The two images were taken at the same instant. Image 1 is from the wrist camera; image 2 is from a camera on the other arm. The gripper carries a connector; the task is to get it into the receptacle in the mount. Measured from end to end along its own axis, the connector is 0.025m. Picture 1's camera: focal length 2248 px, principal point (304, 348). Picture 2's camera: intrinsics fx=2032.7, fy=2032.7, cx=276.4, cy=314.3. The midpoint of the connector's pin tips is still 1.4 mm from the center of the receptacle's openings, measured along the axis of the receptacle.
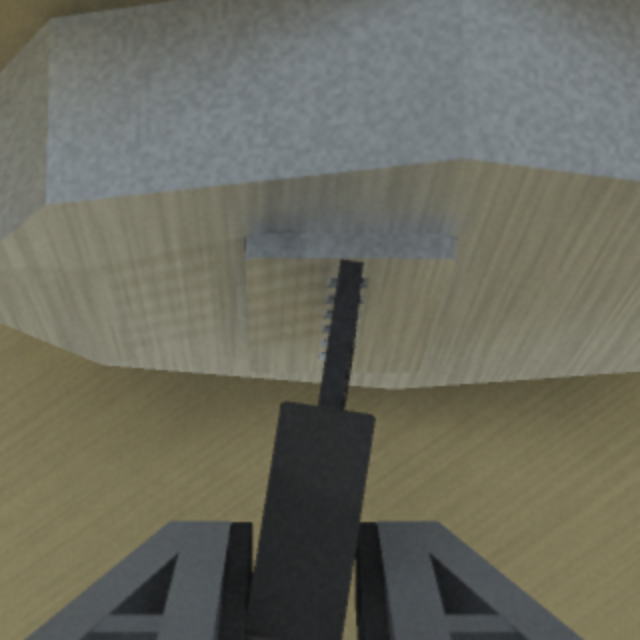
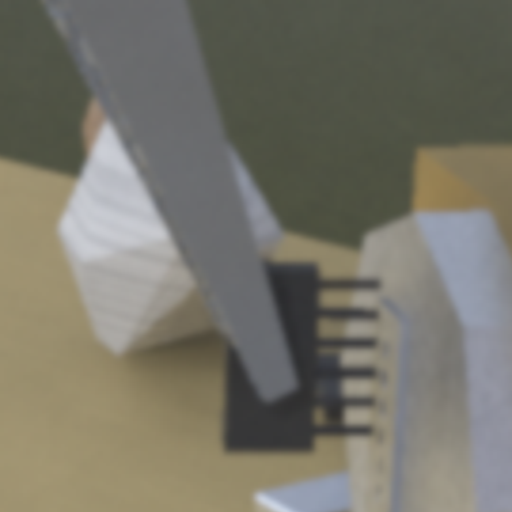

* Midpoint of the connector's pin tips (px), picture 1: (348, 307)
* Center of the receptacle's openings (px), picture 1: (341, 322)
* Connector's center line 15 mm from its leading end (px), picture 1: (315, 514)
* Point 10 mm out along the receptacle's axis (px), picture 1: (342, 452)
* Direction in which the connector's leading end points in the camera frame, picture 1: [0.15, -0.97, 0.20]
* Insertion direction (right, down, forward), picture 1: [0.00, -0.98, 0.21]
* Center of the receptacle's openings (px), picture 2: (381, 421)
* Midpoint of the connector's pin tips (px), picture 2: (376, 358)
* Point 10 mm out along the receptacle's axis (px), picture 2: (323, 424)
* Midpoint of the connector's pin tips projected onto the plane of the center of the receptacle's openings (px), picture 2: (385, 357)
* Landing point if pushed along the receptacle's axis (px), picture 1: (348, 287)
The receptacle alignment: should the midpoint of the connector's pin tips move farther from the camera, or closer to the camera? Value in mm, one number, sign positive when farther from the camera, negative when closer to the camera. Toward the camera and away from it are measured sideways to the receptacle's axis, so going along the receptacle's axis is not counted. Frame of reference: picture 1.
11
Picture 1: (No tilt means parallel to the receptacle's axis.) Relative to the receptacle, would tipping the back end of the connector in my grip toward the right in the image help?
Yes
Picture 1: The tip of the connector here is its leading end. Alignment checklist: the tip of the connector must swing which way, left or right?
left
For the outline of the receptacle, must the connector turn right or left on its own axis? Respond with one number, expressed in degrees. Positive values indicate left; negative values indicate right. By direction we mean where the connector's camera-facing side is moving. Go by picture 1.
-1.0
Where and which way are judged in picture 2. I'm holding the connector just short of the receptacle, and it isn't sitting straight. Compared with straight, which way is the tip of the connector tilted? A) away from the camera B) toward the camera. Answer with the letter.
B
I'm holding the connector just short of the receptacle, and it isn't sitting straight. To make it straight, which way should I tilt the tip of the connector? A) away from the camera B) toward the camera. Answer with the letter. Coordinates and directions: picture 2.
A
